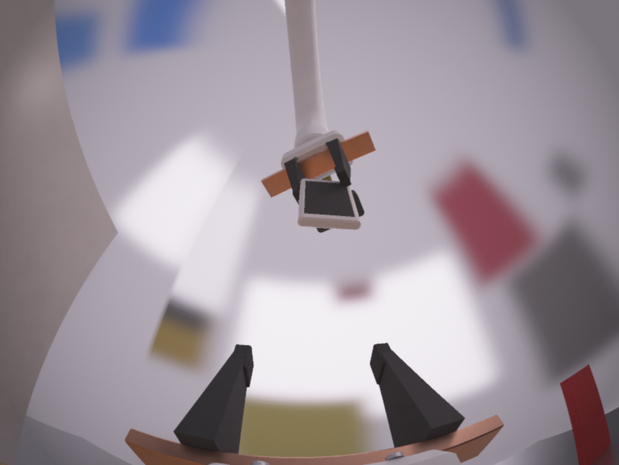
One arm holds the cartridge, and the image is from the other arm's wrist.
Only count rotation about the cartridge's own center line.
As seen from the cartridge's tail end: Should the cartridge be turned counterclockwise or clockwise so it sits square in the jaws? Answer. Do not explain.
clockwise
